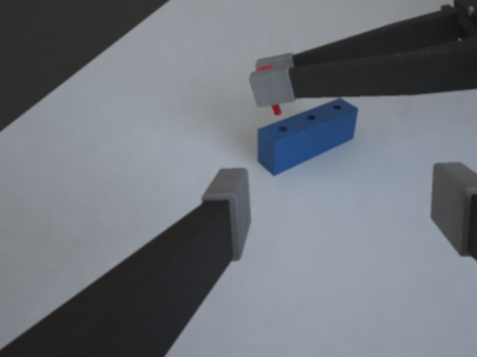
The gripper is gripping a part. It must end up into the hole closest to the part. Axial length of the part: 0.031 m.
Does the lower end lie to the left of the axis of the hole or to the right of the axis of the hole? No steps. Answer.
Left
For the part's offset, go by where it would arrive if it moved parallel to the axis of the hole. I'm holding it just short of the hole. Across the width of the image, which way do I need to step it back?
To the right.
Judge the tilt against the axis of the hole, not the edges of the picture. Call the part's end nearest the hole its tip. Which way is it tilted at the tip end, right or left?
right
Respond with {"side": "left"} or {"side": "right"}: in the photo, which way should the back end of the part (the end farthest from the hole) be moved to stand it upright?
{"side": "right"}
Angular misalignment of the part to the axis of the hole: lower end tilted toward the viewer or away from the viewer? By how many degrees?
Unclear from this view: probably between 31° toward and 7° away. I'd look again from closer, or from another side.
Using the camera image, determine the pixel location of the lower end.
(278, 113)
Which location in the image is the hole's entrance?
(282, 128)
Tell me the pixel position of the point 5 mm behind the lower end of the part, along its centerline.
(275, 107)
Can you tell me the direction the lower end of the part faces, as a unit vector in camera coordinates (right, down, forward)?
[0.28, 0.83, 0.48]
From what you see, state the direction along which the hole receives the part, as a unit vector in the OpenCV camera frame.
[-0.05, 0.83, 0.56]
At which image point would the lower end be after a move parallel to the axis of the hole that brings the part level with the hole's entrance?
(277, 128)
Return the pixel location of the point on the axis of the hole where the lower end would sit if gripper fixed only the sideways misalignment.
(282, 114)
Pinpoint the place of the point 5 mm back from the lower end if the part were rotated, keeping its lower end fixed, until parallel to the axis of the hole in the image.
(278, 107)
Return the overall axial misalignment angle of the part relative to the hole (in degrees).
19
